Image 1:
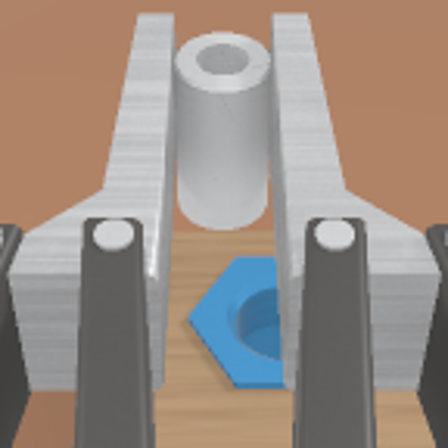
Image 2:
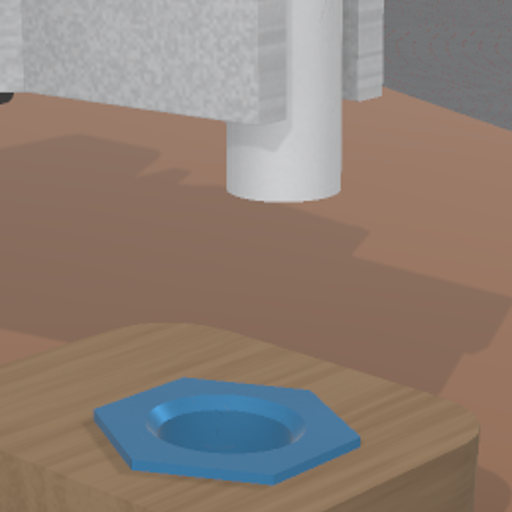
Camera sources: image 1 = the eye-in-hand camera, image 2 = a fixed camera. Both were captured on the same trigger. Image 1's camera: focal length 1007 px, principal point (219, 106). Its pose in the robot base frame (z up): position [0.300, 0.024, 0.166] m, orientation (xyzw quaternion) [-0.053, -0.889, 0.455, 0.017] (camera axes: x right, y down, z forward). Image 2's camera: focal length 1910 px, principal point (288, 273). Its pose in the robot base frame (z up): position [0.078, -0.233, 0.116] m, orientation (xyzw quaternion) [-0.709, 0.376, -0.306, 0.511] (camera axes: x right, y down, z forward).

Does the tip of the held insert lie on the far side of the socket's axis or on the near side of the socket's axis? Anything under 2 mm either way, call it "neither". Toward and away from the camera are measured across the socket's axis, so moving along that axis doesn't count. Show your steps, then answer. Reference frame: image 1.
Image 1: bottom at (222, 198), socket at (284, 315)
Image 2: bottom at (283, 188), socket at (225, 423)
Let g be the gap along the axis, d the offset away from image 1's camera, and s the offset to the right in image 1
s ≈ -11.0 mm
In image 1 it looks 19.1 mm out along the axis: 0.67 g + 0.74 d + 0.03 s = 19.1
In image 2 it looks 31.3 mm out along the axis: 0.93 g - 0.24 d - 0.28 s = 31.3
Solving: g = 30.1 mm, d = -1.0 mm
So: neither
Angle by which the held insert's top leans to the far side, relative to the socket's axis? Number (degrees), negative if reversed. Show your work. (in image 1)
If it were straight, the held insert would be seen about 49° from end-on
It's seen about 46° from end-on
Its top leans 49 - 46 = 3° to the near side, so its bottom points to the far side
So: -3
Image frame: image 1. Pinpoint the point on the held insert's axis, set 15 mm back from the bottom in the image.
(222, 130)
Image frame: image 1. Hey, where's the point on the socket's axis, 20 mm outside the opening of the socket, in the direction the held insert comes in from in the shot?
(286, 237)
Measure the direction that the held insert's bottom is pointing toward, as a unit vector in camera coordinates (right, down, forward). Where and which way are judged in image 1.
[0.00, 0.78, 0.62]
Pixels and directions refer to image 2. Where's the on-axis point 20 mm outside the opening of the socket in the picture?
(232, 278)
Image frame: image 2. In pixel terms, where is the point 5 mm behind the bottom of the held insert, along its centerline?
(283, 151)
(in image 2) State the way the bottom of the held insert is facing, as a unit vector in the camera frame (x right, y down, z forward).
[0.00, 0.96, 0.28]
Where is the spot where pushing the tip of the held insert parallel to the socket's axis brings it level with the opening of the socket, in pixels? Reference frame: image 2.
(273, 400)
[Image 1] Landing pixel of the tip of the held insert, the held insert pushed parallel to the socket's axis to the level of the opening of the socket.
(225, 319)
